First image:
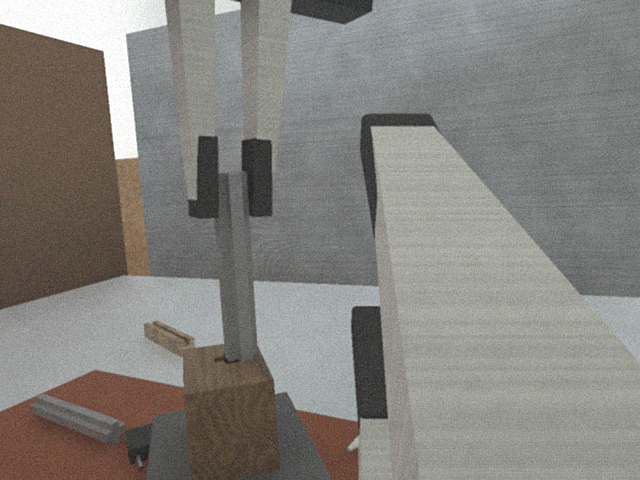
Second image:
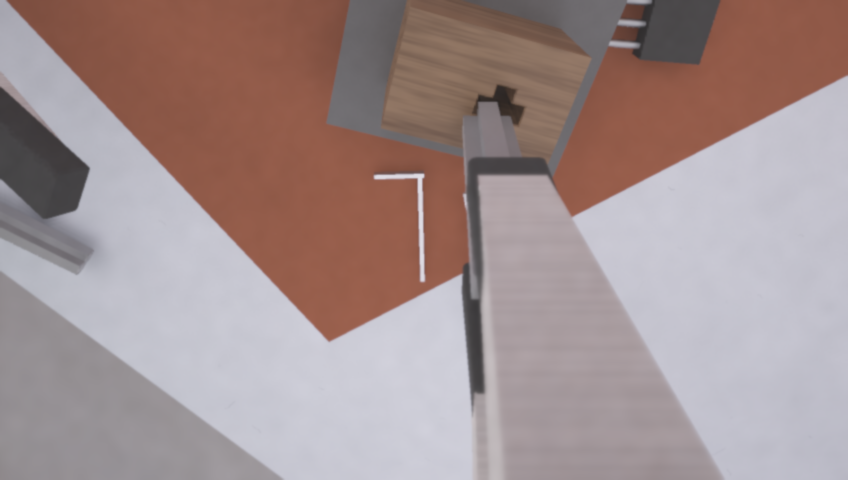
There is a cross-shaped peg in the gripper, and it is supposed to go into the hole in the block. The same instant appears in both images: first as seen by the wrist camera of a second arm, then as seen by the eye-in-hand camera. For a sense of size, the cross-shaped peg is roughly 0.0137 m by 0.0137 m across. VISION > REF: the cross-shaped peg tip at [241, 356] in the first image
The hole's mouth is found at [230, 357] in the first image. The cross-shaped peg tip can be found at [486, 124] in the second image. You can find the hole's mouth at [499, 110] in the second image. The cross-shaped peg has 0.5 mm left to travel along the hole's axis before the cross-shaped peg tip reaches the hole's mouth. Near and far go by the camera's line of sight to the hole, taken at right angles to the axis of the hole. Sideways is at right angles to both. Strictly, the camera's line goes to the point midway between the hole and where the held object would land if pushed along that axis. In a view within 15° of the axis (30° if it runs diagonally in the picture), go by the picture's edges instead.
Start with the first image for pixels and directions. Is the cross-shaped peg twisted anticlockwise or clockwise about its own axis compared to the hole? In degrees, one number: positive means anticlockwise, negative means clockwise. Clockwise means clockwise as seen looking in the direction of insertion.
+15

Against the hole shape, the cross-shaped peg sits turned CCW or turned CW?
CCW

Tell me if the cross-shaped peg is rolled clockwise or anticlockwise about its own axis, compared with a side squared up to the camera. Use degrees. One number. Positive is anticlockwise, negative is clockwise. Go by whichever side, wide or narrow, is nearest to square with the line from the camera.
+21

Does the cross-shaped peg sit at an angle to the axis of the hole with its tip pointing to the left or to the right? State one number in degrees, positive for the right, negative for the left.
0

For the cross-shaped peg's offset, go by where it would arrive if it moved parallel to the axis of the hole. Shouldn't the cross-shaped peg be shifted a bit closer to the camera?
No
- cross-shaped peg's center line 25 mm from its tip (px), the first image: [237, 303]
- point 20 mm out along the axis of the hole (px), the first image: [227, 314]
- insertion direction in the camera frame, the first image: [0.05, 0.99, 0.13]
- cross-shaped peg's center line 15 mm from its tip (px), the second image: [489, 143]
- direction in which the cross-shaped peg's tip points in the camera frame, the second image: [0.04, -0.50, 0.86]
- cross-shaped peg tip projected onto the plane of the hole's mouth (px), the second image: [485, 123]
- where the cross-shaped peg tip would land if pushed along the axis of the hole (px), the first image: [241, 357]
